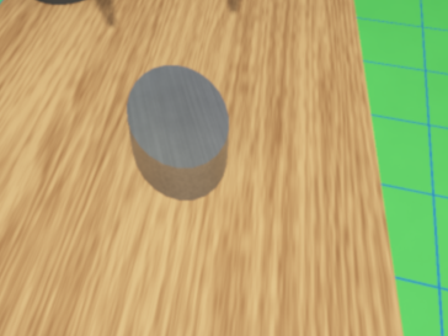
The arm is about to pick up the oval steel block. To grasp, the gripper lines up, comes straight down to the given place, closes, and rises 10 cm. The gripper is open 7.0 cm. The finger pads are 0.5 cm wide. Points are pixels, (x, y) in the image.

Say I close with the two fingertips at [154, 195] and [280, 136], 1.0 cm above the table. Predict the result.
It slips out as the fingers close.
